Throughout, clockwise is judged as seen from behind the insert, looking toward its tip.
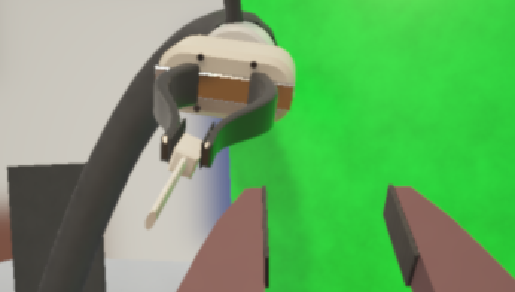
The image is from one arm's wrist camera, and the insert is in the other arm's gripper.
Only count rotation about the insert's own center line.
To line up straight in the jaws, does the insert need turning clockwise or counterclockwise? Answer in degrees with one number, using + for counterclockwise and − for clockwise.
-16
